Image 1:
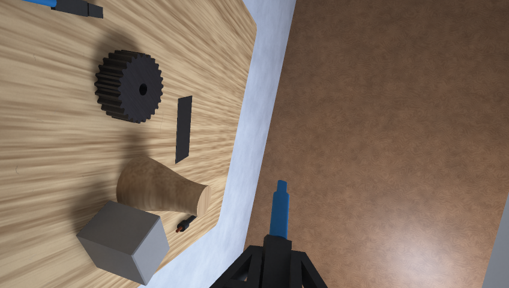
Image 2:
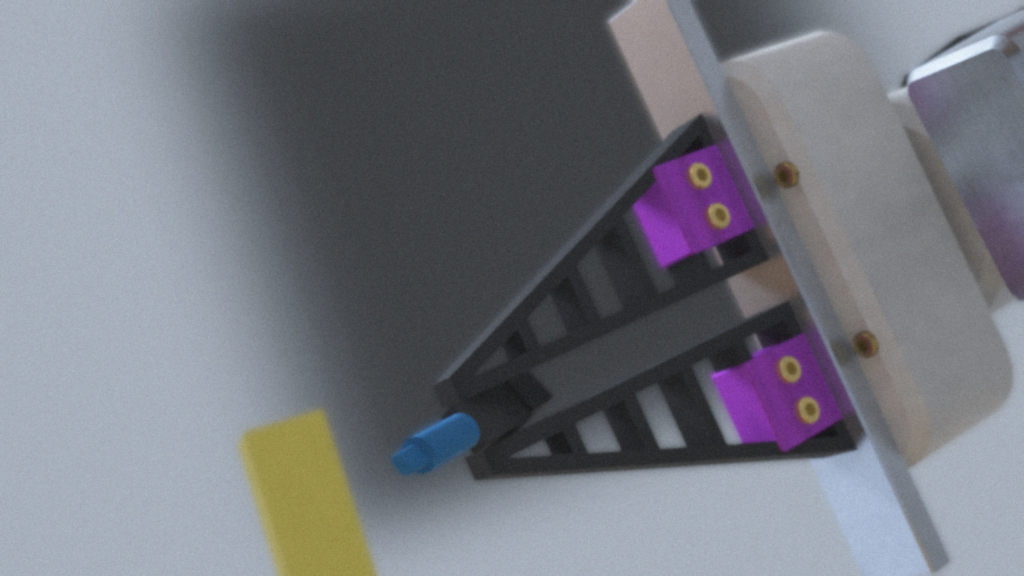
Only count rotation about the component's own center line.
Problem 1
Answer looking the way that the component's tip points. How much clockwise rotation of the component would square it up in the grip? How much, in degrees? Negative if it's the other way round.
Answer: -21
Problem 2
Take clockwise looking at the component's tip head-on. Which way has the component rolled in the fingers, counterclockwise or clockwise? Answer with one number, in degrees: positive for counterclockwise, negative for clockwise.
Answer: 21
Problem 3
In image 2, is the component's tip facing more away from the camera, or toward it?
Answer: Toward
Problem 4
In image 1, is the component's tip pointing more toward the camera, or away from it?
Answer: Away
